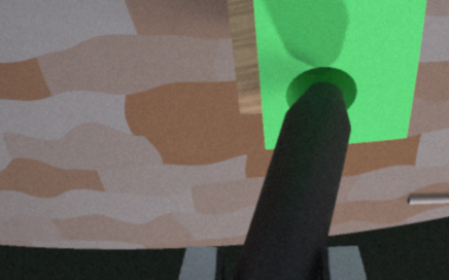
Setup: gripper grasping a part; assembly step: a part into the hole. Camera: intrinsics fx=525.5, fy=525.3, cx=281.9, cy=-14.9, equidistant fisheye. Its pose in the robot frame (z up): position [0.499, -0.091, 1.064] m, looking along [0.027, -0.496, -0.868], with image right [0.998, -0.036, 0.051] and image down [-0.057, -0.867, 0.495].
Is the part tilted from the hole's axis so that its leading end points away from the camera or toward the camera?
Toward
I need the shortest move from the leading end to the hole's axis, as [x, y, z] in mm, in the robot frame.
[-0.1, -7.8, 0.0]
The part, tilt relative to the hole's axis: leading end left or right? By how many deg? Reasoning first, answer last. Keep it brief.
Leading end at (325, 93)
50 mm back along its center line: (279, 266)
If it were straight, that would be at (353, 252)
The difference has a component of 77.3 px left
At about 4.8 px/mm, that's 77.3 / 4.8 = 16.1 mm
Its back end leans asin(16.1 / 50) = 19° that way, so its leading end points right
Final answer: Right, 19°
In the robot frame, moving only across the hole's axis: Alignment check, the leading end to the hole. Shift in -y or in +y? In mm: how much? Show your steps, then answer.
Move right ≈ -1.2 mm, along [0.99, 0.14, 0.00]
Move away from the camera ≈ 7.7 mm, along [0.14, -0.99, 0.00]
y: -1.2 × 0.14 + 7.7 × -0.99 = -7.8 mm
Final answer: -y, 7.8 mm
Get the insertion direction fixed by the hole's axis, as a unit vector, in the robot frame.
[0.00, 0.00, -1.00]
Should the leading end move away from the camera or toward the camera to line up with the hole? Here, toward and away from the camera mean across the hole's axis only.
Away
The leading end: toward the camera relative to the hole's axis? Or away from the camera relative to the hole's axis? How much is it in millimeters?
Toward, 7.7 mm
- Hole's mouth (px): (321, 94)
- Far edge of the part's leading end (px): (328, 104)
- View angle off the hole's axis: 42°
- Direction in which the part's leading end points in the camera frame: [0.25, -0.63, 0.74]
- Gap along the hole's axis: 8.2 mm
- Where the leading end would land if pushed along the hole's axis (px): (322, 73)
